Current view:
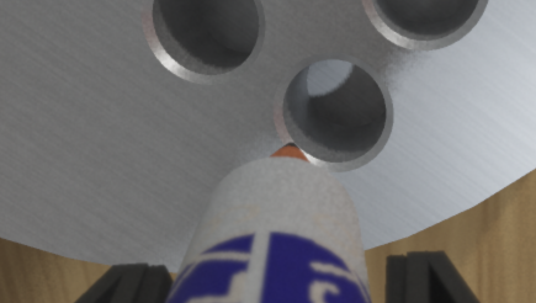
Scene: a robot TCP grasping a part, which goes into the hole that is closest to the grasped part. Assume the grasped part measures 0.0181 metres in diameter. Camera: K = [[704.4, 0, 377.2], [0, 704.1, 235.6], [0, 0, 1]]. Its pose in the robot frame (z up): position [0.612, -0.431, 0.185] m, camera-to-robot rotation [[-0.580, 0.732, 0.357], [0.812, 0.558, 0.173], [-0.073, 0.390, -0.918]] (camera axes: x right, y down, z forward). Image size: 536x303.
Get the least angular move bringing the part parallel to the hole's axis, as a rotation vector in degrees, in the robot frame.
[7, 6, 0]

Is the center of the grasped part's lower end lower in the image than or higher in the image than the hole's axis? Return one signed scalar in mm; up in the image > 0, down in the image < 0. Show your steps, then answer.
Leading end at [291, 147], hole at [333, 114]
Gap along the axis ≈ 37.8 mm
Pushed straight in, it lands at [324, 98]
Its miss has a component of 15.5 px up in the image
Scale that way ≈ 4.62 px/mm
Offset = 15.5 / 4.62 = 3.4 mm
So: +3.4

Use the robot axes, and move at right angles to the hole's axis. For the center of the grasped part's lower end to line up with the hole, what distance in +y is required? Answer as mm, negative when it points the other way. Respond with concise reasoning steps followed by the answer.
Move right ≈ 1.9 mm, along [-0.58, 0.81, 0.00]
Move down in the image ≈ 3.4 mm, along [0.81, 0.58, 0.00]
y: 1.9 × 0.81 + 3.4 × 0.58 = 3.5 mm
So: +3.5

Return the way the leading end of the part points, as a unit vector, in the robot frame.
[0.10, -0.12, -0.99]

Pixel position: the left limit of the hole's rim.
[281, 113]
